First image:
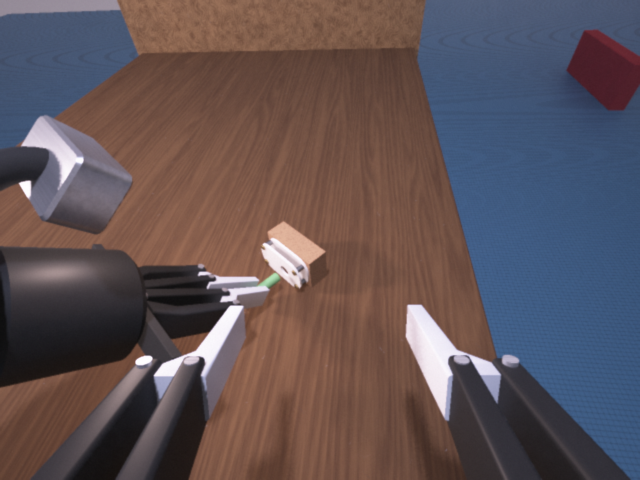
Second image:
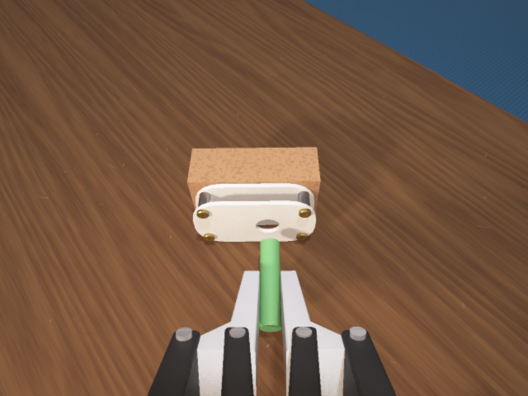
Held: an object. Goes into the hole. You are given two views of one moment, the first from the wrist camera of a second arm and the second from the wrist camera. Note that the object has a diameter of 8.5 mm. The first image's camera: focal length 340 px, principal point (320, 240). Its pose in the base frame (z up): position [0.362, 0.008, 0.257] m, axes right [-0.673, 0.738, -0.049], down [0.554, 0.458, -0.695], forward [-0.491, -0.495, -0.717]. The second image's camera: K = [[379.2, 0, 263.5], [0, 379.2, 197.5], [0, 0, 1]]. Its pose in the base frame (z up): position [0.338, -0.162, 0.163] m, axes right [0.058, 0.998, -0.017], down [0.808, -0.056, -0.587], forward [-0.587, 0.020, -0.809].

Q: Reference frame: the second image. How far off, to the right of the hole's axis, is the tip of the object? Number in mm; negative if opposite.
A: 0.8
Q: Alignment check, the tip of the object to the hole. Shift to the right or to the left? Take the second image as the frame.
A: Left
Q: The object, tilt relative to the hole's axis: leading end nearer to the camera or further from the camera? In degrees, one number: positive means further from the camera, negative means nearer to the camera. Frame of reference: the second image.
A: 0.2
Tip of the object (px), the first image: (277, 276)
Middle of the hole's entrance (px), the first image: (284, 270)
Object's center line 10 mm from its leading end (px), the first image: (268, 283)
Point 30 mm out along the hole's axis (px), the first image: (258, 290)
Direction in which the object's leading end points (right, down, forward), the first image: [0.72, -0.52, 0.46]
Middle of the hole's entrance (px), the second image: (267, 226)
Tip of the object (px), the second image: (269, 242)
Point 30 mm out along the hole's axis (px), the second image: (268, 288)
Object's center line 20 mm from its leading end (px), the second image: (270, 285)
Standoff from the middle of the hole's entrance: 8.9 mm
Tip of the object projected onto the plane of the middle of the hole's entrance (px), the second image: (269, 225)
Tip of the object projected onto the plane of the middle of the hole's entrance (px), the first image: (285, 271)
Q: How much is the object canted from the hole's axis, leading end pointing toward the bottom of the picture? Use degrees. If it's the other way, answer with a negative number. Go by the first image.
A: 0.1
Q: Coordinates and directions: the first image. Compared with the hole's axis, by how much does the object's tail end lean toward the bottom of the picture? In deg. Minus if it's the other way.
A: -0.1
